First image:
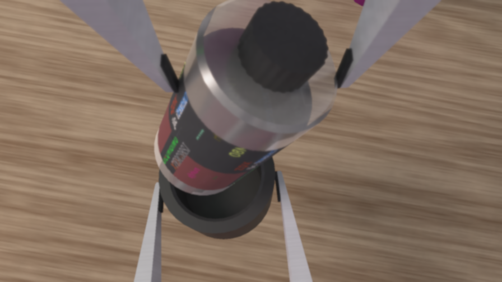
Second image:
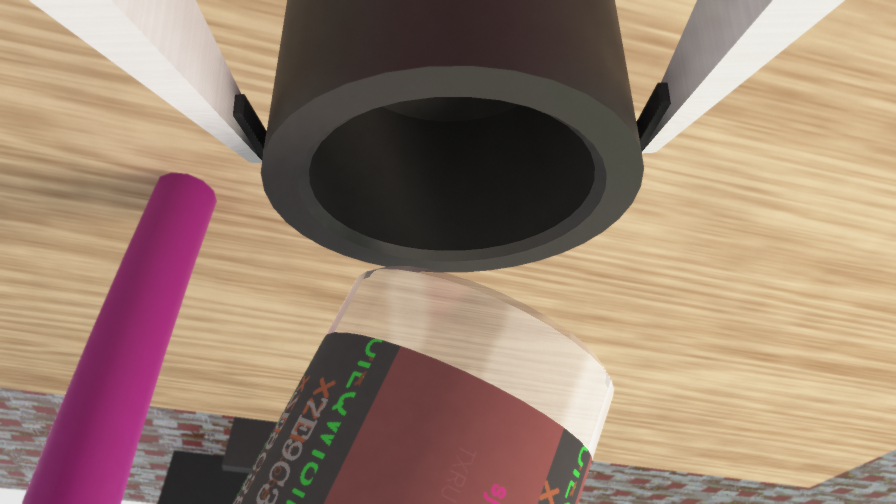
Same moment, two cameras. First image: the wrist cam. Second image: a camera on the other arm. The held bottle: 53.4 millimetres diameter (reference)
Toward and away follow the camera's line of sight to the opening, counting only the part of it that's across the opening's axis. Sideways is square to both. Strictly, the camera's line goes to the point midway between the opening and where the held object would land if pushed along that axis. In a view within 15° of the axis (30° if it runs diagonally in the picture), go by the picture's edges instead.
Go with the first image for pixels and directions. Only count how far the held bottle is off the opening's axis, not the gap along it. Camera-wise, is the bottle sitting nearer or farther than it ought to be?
farther
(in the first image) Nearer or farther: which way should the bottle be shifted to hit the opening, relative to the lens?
Nearer
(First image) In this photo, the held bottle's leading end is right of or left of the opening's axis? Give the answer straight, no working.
Left
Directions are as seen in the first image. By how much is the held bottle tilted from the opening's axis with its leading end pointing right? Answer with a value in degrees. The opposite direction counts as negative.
-22.2
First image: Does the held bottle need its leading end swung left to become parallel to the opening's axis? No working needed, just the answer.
No
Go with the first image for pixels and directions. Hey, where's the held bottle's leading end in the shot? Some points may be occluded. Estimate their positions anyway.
(200, 150)
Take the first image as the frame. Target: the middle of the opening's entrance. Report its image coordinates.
(216, 172)
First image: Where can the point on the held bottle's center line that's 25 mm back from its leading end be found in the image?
(213, 134)
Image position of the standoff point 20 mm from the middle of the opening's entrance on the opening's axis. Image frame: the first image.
(212, 164)
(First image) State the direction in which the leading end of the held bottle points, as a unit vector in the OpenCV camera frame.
[-0.37, 0.35, 0.86]
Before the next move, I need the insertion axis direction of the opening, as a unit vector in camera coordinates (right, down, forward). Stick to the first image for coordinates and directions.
[0.04, 0.34, 0.94]
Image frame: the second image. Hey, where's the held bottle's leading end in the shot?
(481, 335)
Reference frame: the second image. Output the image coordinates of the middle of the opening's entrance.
(451, 197)
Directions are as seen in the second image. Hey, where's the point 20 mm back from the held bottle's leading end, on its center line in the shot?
(439, 431)
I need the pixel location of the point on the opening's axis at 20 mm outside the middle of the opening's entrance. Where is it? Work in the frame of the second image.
(452, 286)
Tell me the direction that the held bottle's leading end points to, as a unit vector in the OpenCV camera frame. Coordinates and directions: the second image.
[0.41, -0.82, 0.39]
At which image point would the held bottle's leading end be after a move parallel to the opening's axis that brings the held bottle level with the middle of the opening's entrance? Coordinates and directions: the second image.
(477, 213)
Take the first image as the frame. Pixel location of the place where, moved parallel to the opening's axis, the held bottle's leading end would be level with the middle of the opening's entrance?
(207, 163)
